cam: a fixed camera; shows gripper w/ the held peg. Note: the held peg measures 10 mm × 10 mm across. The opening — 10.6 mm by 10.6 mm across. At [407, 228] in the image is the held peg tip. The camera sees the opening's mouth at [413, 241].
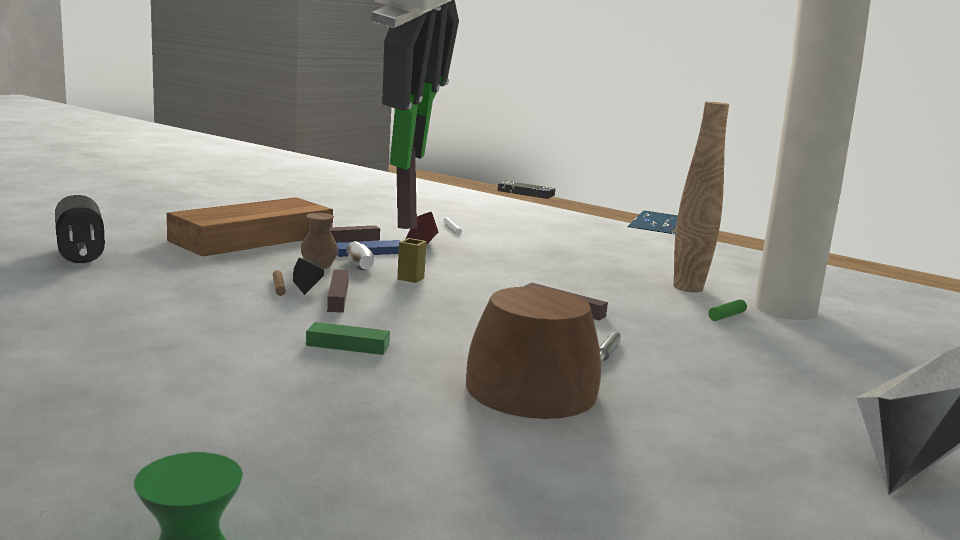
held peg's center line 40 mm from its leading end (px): [406, 170]
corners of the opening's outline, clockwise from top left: [402, 242], [409, 238], [423, 241], [416, 244]
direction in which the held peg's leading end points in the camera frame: [0.03, 1.00, -0.04]
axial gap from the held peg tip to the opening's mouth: 9.2 mm
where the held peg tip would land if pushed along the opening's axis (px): [406, 240]
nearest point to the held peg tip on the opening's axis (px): [413, 228]
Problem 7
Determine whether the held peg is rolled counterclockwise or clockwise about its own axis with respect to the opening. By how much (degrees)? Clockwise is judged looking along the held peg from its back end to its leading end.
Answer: Can't tell exactly from this view: somewhere between 9° clockwise and 23° counterclockwise. A closer look or another angle would help.
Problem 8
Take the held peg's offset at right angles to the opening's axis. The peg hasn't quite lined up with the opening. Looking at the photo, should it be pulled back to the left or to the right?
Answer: It should be pulled back to the right.
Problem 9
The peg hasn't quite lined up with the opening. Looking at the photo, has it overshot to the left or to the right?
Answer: It has overshot to the left.
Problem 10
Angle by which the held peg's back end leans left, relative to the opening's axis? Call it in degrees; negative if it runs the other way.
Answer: 5
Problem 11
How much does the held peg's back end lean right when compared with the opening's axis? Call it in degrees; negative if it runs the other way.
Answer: -5
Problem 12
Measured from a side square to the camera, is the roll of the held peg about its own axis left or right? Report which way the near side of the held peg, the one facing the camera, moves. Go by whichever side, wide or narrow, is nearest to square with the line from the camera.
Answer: left
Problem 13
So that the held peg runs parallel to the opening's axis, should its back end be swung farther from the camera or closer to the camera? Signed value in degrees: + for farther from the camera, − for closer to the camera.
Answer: -19
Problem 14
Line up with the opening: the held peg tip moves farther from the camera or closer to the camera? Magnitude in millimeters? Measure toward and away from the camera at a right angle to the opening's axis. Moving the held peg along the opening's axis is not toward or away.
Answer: Hard to tell from this view: somewhere between 8.0 mm closer and 4.0 mm farther. I'd look again from closer, or from another side.
